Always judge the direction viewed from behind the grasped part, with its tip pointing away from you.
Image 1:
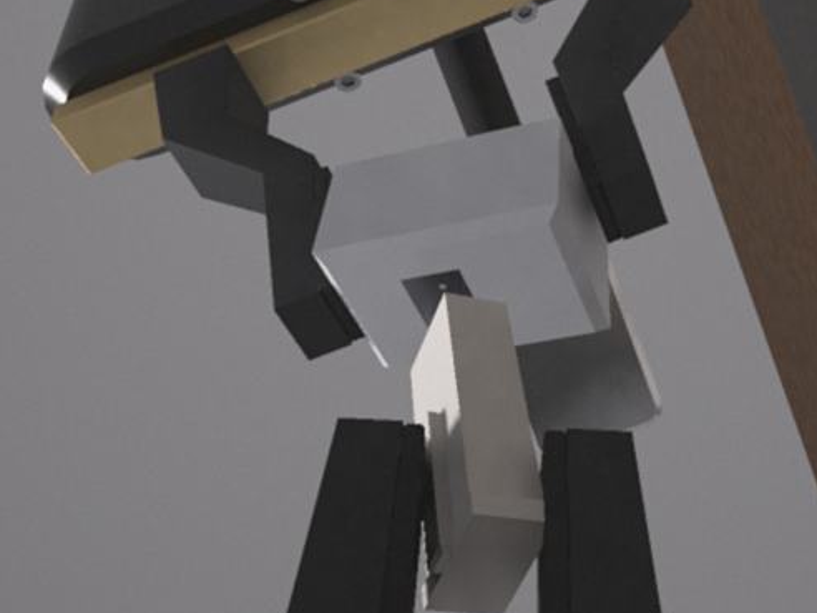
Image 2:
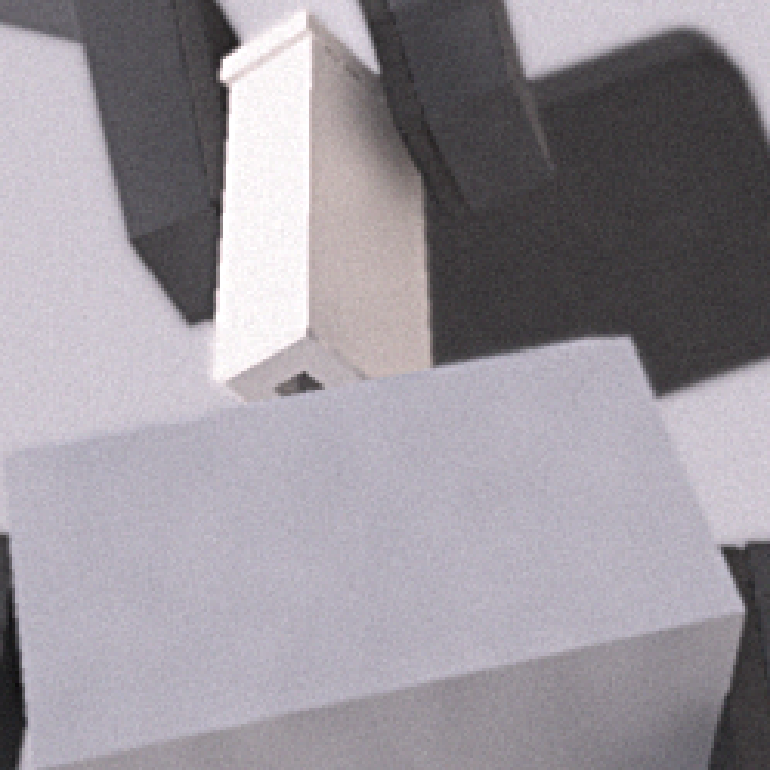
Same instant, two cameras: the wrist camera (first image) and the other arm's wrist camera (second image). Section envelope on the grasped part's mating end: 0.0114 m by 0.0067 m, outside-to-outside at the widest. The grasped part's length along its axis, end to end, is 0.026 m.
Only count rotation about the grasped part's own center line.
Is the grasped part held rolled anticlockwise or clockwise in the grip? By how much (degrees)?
clockwise, 18 degrees
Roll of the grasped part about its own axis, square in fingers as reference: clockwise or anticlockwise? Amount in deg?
clockwise, 18 degrees
